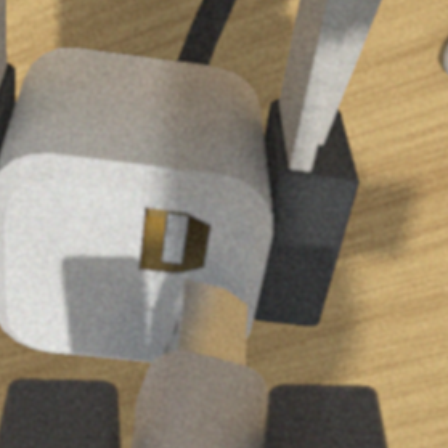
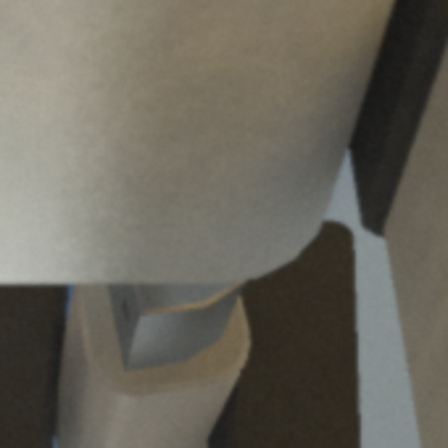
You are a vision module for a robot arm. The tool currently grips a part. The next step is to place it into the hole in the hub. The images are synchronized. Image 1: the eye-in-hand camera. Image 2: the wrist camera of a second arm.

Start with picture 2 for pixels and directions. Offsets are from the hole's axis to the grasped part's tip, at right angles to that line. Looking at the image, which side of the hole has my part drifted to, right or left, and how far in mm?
Right, 3.7 mm
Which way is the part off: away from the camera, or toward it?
away
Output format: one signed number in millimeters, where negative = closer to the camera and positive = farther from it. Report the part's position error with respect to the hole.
1.2
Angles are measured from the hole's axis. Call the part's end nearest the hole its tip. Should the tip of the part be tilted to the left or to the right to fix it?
The tip should be tilted to the left.
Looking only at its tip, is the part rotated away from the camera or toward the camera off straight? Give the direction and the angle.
Toward the camera, 4°
